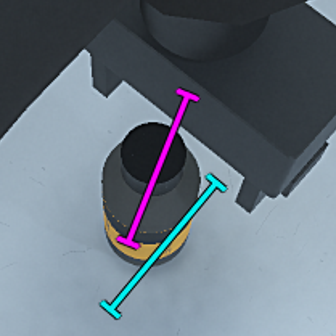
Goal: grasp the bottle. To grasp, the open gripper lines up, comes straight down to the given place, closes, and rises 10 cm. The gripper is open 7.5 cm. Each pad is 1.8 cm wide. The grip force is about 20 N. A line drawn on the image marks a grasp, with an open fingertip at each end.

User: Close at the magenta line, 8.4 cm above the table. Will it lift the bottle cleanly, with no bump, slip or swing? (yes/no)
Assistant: yes
